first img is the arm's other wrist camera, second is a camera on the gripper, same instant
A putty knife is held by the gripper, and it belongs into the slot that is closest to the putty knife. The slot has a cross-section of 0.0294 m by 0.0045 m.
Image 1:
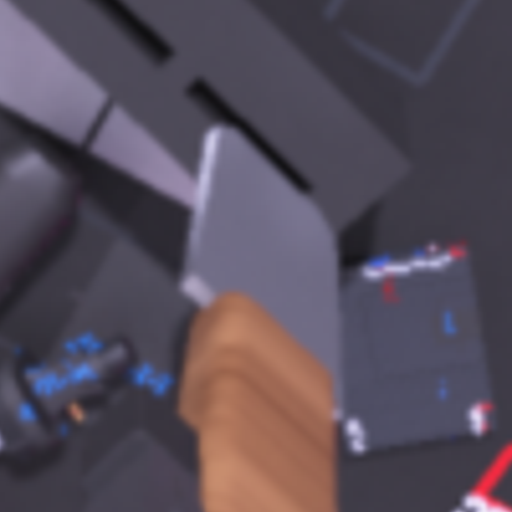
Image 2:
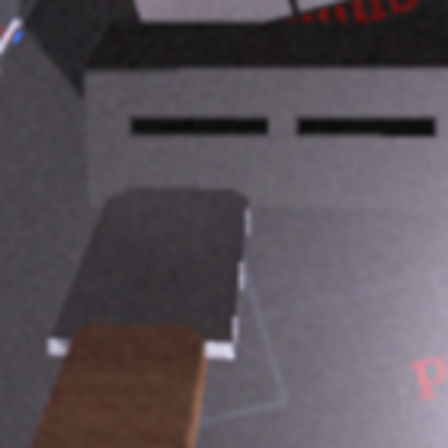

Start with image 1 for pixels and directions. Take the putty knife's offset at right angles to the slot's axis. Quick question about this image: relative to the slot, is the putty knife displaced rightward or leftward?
It's displaced rightward.
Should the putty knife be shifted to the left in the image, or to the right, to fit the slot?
It should be shifted to the left.
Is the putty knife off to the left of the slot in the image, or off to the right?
It's off to the right.
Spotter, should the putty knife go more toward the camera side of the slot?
No
